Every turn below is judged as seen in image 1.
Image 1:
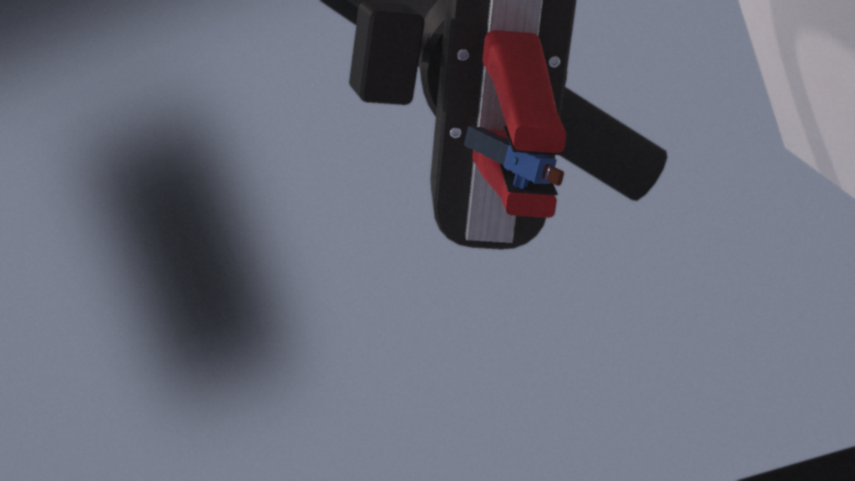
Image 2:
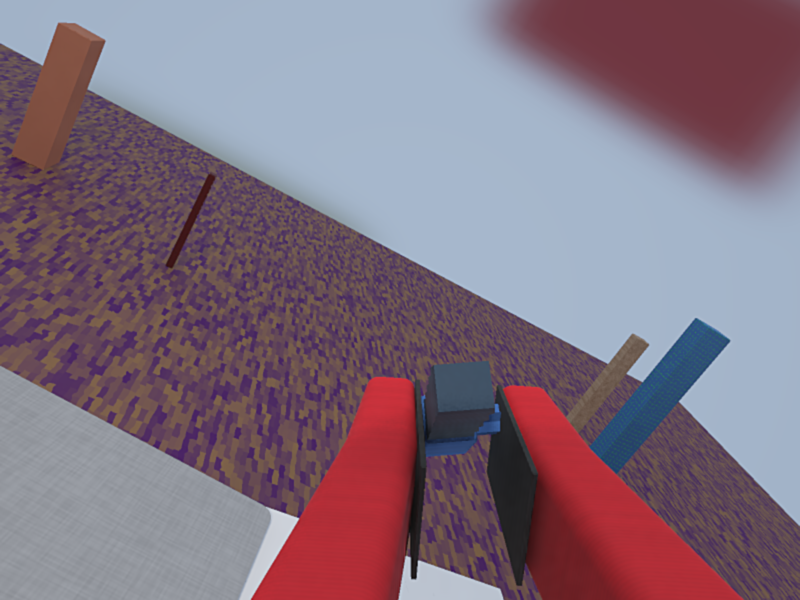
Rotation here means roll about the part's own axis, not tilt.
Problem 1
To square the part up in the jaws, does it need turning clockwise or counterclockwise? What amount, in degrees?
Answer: 8° counterclockwise

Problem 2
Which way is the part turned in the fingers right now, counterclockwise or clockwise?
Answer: clockwise
